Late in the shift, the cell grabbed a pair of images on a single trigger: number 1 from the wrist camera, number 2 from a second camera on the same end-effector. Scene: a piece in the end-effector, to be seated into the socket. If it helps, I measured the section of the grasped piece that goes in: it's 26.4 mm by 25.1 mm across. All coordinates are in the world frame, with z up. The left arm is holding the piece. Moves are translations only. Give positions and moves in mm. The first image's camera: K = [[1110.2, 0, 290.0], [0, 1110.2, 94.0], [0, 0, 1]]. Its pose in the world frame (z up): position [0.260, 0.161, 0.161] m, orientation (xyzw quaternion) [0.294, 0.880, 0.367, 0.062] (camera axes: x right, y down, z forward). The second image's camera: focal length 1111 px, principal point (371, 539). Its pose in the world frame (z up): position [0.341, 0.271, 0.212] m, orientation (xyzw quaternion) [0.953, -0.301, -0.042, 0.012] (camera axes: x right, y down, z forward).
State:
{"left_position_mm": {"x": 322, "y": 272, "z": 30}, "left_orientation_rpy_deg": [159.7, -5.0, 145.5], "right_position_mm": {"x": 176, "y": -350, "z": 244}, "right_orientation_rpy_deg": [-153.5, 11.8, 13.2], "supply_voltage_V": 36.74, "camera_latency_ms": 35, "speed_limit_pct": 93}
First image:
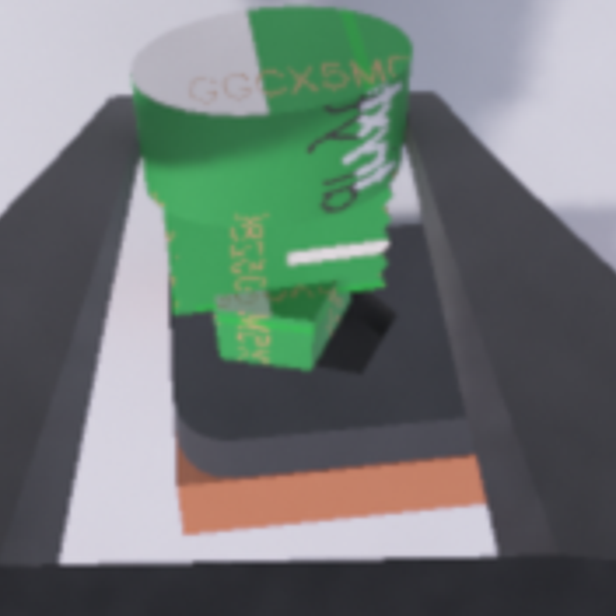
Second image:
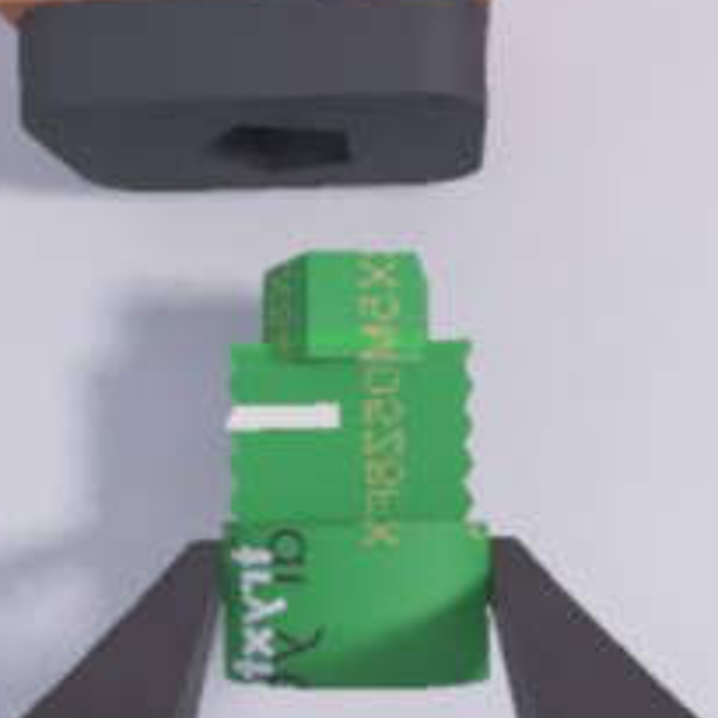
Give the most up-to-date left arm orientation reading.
[159.7, -5.0, 145.5]
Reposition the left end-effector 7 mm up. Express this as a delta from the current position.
{"x": 0, "y": 0, "z": 7}
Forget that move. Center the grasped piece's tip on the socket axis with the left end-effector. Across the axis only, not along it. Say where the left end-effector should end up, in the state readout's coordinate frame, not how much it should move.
{"x": 312, "y": 279, "z": 17}
